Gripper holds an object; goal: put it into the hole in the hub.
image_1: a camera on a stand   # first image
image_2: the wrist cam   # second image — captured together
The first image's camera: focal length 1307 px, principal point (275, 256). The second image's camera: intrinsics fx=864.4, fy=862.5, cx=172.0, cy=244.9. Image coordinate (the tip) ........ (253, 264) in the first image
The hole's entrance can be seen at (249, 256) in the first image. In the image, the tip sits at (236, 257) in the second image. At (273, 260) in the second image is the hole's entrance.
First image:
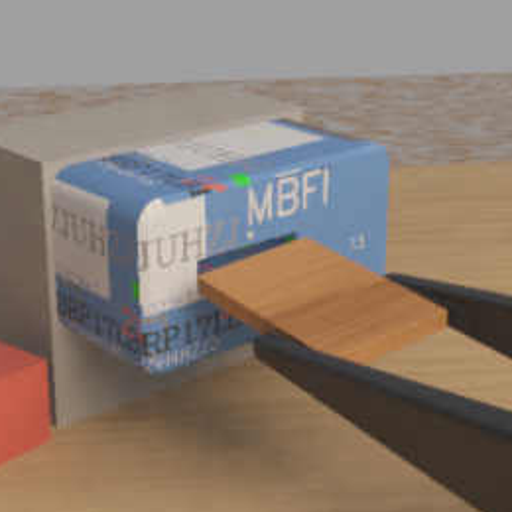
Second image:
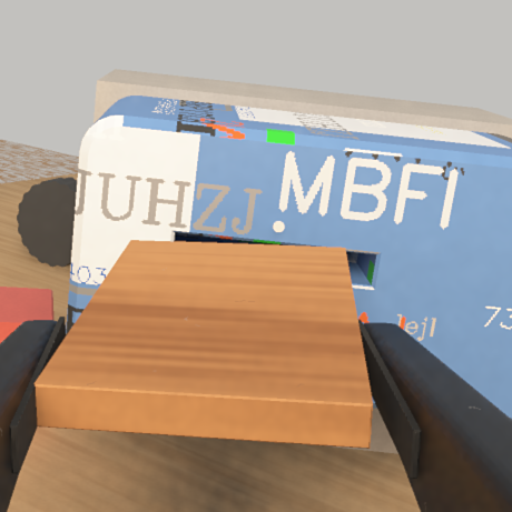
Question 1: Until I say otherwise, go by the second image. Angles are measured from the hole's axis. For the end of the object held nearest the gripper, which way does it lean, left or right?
left
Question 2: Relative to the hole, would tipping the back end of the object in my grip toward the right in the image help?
Yes
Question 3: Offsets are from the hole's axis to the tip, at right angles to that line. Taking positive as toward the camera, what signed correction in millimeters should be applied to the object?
-5.0 mm
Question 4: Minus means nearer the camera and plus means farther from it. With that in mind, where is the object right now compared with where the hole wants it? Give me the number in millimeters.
-5.0 mm
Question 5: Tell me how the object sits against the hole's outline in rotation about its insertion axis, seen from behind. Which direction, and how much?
Counterclockwise, 6 degrees
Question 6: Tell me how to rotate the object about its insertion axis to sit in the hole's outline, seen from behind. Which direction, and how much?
Clockwise, 6 degrees
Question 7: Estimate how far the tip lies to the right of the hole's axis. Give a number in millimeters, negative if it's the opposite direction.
-6.3
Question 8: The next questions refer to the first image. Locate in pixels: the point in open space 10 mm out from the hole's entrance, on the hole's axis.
(273, 266)
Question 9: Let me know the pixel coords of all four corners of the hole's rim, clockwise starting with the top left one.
(198, 261), (297, 232), (297, 251), (198, 282)
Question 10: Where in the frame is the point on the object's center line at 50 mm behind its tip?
(372, 332)
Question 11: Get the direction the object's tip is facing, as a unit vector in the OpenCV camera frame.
[-0.59, -0.32, 0.74]
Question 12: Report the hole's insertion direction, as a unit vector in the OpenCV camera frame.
[-0.67, -0.26, 0.69]
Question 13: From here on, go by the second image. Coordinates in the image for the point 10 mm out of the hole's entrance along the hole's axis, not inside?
(278, 276)
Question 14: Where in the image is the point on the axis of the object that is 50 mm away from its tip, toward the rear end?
(205, 388)
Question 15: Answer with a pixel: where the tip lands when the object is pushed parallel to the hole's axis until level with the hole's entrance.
(233, 242)
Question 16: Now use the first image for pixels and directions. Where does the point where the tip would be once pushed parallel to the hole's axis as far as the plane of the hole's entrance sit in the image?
(228, 254)
